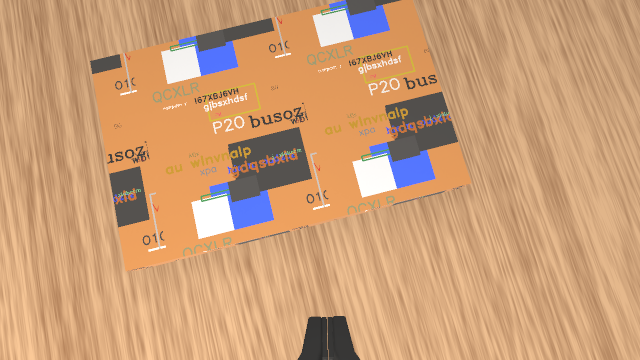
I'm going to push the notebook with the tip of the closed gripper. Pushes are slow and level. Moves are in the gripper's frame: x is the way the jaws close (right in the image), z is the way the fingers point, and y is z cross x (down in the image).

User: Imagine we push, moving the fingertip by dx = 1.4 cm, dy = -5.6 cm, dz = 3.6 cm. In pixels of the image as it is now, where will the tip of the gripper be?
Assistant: (355, 160)

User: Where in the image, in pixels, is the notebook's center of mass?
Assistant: (276, 124)

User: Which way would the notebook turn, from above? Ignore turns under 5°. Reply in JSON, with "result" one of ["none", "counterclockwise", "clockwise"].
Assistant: {"result": "counterclockwise"}

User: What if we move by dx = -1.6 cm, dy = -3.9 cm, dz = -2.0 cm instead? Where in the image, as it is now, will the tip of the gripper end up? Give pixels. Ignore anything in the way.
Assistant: (272, 282)
